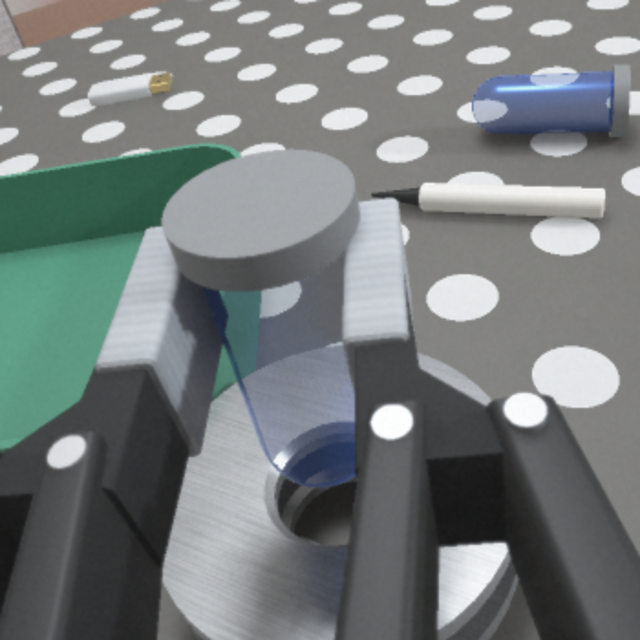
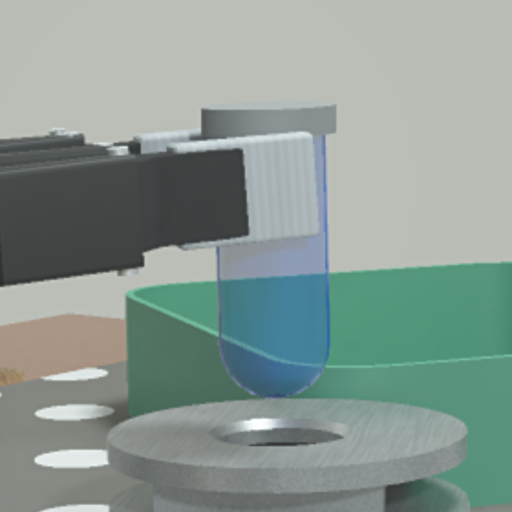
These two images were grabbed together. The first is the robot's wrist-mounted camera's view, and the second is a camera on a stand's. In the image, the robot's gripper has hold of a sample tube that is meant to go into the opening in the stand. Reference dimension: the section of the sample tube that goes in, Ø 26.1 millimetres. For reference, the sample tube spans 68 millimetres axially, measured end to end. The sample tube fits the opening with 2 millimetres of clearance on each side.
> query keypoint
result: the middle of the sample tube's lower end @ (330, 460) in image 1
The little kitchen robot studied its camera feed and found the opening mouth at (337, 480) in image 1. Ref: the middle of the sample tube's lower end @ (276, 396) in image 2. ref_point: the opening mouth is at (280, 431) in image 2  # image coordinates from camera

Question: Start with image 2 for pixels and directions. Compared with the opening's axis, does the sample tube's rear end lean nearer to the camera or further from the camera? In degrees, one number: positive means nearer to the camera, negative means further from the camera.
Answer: 0
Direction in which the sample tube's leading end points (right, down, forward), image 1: [0.15, 0.78, 0.61]
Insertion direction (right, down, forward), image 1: [0.15, 0.78, 0.61]
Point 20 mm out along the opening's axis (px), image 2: (278, 347)
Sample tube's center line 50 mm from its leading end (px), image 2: (270, 183)
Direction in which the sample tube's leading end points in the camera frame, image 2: [0.03, 1.00, 0.09]
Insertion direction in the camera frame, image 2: [0.03, 1.00, 0.09]
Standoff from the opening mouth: 8.5 mm
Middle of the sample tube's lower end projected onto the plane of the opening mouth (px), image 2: (276, 432)
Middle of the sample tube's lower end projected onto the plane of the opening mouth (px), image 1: (337, 483)
